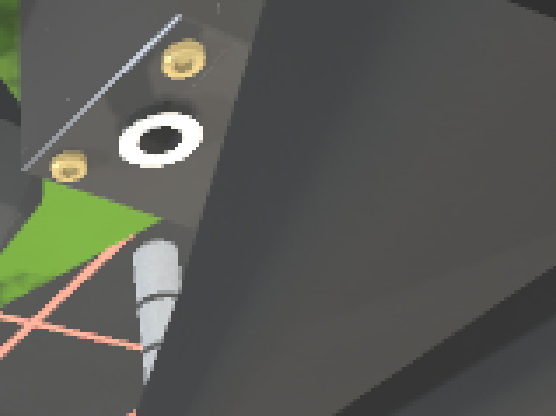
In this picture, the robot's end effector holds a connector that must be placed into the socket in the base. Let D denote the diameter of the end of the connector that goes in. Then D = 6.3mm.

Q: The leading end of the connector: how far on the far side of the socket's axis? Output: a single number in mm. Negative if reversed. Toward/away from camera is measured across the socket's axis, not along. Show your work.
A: Tip at (154, 247), socket at (160, 140)
Gap along the axis ≈ 16.9 mm
Pushed straight in, it lands at (149, 153)
Its miss has a component of 10.5 px further from the camera
Scale that way ≈ 4.15 px/mm
Offset = 10.5 / 4.15 = 2.5 mm
Final answer: 2.5

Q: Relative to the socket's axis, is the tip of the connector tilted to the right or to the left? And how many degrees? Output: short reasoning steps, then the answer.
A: Tip at (154, 247)
10 mm back along its center line: (161, 308)
If it were straight, that would be at (157, 306)
The difference has a component of 3.4 px to the right
At about 7.22 px/mm, that's 3.4 / 7.22 = 0.5 mm
Its tail end leans asin(0.5 / 10) = 3° that way, so its tip points to the left
Final answer: Left, 3°
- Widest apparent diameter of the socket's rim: 47 px
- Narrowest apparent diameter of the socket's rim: 27 px
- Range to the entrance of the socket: 19.4 cm
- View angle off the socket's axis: 53°
